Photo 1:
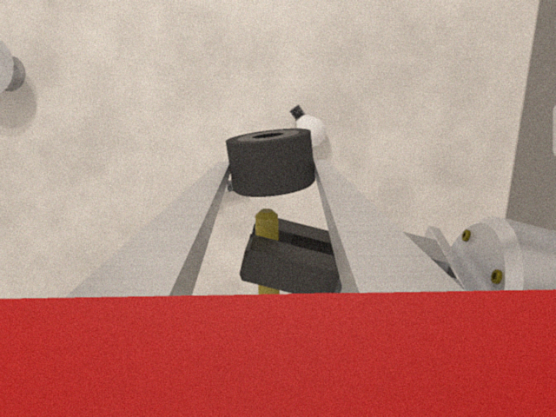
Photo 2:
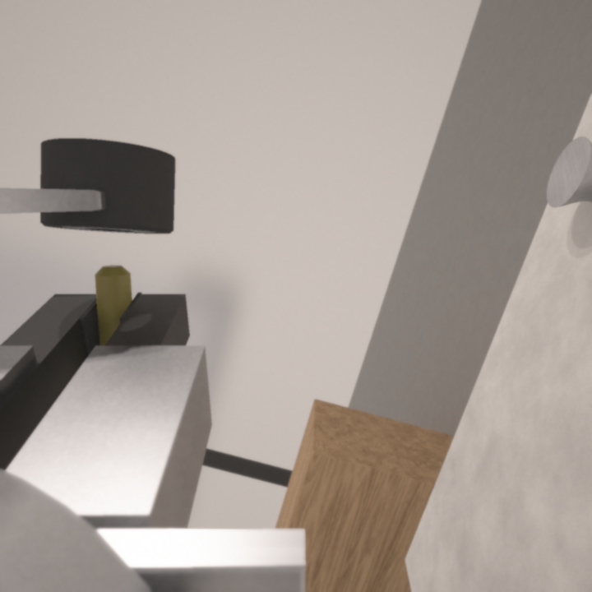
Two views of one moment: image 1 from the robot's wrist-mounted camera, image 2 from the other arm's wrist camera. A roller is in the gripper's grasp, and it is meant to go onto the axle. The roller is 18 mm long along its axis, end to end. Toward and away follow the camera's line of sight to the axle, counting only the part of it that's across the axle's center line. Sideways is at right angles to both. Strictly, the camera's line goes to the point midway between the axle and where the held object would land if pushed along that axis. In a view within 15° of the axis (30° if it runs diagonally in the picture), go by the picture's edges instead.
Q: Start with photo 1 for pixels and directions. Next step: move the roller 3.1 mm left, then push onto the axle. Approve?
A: No. Swing the roller's rear end 5° right and 4° closer to the camera, pivoting on its leading end. Then make that move, and slide it straight on.
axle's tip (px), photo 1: (266, 210)
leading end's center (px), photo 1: (274, 185)
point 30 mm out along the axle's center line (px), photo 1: (263, 129)
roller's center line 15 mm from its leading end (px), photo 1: (269, 145)
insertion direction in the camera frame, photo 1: [0.02, 0.94, 0.35]
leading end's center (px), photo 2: (109, 230)
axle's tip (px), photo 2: (112, 266)
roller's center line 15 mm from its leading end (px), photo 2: (110, 167)
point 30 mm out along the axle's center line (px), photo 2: (103, 143)
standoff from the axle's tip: 9.2 mm
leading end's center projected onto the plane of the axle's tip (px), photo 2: (112, 267)
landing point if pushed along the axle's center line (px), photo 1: (274, 209)

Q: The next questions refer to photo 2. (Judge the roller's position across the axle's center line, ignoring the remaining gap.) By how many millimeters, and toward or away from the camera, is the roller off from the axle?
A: 3.2 mm toward the camera.
